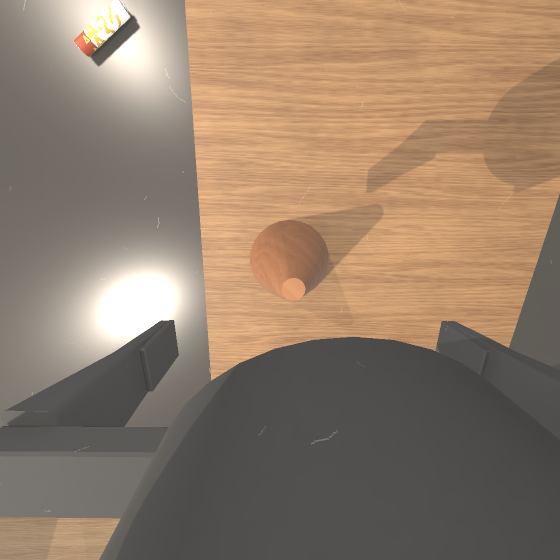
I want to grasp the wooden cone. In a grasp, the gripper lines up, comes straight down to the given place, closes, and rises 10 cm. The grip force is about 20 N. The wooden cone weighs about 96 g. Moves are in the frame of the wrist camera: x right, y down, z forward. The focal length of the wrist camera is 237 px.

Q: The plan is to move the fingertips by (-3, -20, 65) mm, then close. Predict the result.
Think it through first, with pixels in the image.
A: Open fingertips: (213, 284) and (368, 284)
Their height above the table: 71 mm
Way in: clear.
The fingers overlap it by 16 mm from their tips.
Width at the pads: 25 mm
Once gripped, the pads press on it about 20° from head-on.
Weight: about 96 g
Center of mass: (290, 266), 2 mm horizontally from the middle of where it's gripped
The pads can hold that.
Answer: It's held firmly, and lifts cleanly.
